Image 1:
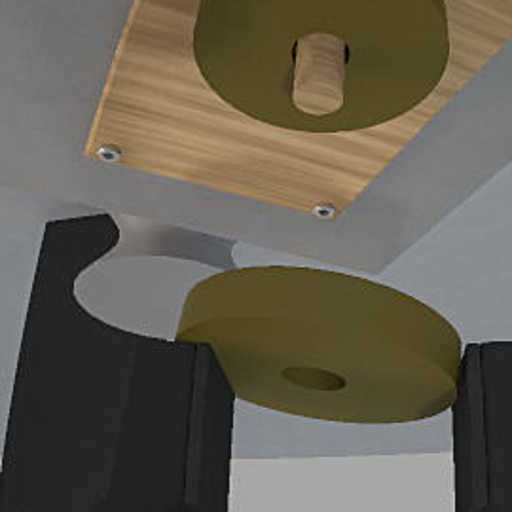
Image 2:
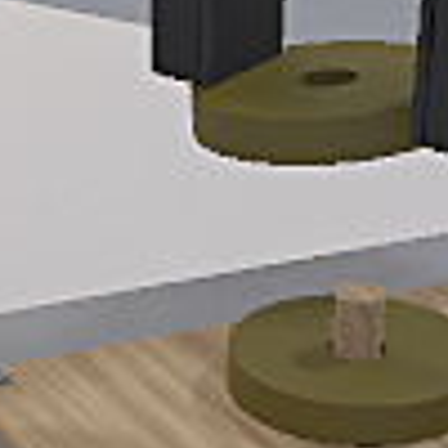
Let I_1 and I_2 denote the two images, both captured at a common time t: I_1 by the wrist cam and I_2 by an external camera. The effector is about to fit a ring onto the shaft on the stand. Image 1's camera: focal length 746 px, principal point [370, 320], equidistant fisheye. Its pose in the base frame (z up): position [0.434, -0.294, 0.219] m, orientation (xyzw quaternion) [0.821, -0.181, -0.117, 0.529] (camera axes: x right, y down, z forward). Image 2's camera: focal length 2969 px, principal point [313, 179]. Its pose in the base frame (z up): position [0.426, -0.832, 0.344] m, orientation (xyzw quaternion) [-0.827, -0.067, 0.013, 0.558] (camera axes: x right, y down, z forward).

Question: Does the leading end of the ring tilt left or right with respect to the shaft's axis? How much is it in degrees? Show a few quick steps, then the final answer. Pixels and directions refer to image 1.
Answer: Leading end at [322, 333]
10 mm back along its center line: [311, 393]
If it were straight, that would be at [320, 393]
The difference has a component of 9.3 px left
At about 6.53 px/mm, that's 9.3 / 6.53 = 1.4 mm
Its tail end leans asin(1.4 / 10) = 8° that way, so its leading end points right
Final answer: 8° right
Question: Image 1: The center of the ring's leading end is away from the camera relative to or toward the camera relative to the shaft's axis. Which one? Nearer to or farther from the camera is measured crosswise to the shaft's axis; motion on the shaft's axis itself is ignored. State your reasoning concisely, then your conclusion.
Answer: Image 1: leading end at [322, 333], shaft at [318, 98]
Image 2: leading end at [330, 123], shaft at [360, 292]
Let g be the gap along the axis, d the offset away from image 1's camera, and s the offset to the right in image 1
s ≈ 2.2 mm
In image 1 it looks 36.5 mm out along the axis: 0.75 g + 0.66 d - 0.01 s = 36.5
In image 2 it looks 26.7 mm out along the axis: 0.91 g - 0.34 d - 0.23 s = 26.7
Solving: g = 35.5 mm, d = 15.0 mm
Final answer: Away
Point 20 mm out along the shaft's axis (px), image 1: [312, 198]
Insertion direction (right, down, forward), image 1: [0.00, -0.91, 0.41]
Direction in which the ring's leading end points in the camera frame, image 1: [0.14, -0.90, 0.41]
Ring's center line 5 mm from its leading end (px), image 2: [328, 94]
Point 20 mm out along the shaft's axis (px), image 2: [367, 183]
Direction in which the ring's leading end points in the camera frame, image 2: [0.07, 0.95, 0.31]
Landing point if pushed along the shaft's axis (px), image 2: [318, 323]
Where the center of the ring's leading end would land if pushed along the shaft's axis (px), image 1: [328, 153]
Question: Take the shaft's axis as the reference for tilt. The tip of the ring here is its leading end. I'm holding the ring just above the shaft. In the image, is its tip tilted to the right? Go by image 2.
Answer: Yes
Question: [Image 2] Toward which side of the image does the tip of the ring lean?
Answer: Right
